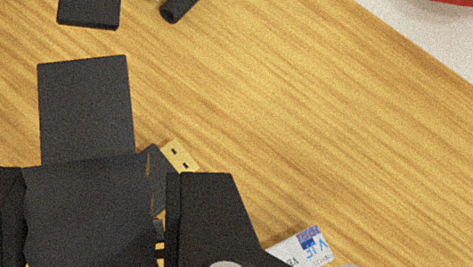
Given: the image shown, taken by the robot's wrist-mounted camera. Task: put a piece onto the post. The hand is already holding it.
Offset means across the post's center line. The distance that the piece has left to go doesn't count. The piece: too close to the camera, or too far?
Too close

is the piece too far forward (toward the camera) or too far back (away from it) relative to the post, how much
too far forward, 1.5 mm

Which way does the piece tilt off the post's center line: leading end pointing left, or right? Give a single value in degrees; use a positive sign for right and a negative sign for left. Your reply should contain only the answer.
-10

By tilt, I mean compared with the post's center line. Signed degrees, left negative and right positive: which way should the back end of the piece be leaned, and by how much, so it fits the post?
-10°

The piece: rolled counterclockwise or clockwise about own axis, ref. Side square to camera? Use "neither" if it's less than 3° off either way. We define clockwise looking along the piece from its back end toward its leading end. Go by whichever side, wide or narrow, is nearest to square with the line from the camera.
Counterclockwise

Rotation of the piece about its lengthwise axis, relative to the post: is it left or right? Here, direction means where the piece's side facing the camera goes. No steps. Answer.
Left

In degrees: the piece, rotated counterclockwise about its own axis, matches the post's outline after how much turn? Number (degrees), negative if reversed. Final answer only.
-11

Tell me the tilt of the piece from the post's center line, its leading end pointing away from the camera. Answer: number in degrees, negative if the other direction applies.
-1

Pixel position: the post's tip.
(87, 26)

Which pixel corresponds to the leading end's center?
(83, 63)

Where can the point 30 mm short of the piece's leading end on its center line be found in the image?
(95, 232)

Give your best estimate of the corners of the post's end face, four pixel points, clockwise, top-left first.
(58, 22), (116, 29), (115, 31), (58, 24)

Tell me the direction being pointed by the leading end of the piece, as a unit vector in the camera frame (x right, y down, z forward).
[-0.13, -0.93, 0.34]

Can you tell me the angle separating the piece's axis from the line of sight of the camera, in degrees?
73°

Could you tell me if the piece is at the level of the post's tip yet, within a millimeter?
No

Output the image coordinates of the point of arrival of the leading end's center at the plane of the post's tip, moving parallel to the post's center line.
(87, 24)

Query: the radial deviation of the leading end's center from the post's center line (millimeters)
1.5 mm
